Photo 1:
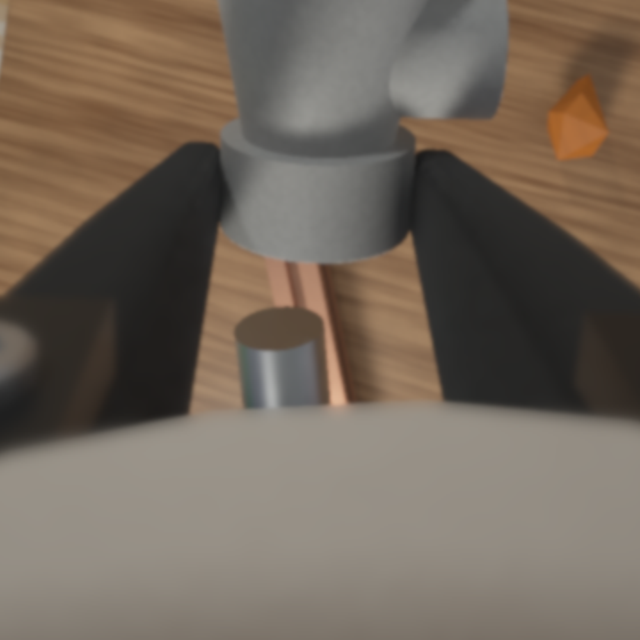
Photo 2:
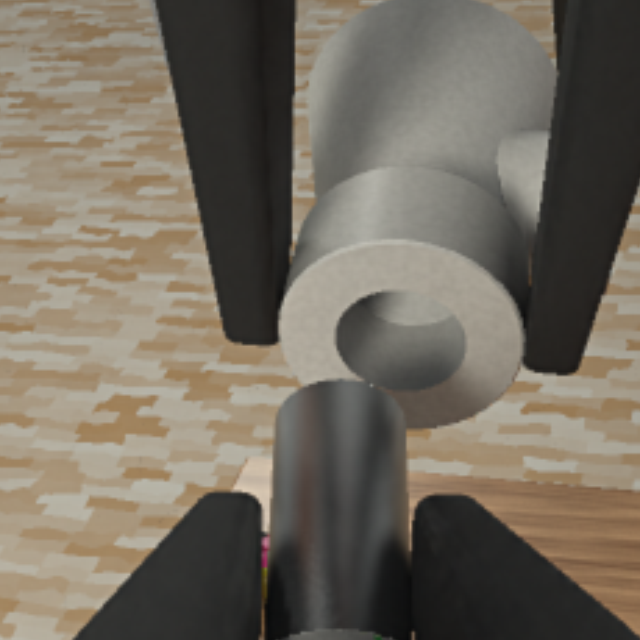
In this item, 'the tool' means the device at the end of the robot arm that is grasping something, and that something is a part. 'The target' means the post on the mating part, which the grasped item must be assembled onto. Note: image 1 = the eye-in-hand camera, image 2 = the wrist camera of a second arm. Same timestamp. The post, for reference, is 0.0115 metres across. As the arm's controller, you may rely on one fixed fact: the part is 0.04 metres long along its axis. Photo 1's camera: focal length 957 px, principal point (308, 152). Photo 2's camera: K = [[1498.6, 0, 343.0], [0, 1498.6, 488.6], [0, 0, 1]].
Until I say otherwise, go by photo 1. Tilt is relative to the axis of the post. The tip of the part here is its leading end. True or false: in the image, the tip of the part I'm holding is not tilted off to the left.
False
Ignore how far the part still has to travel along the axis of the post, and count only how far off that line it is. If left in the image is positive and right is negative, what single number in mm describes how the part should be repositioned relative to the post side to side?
+5.7 mm
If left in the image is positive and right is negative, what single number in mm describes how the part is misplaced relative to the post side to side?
-5.7 mm
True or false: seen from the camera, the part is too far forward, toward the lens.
False
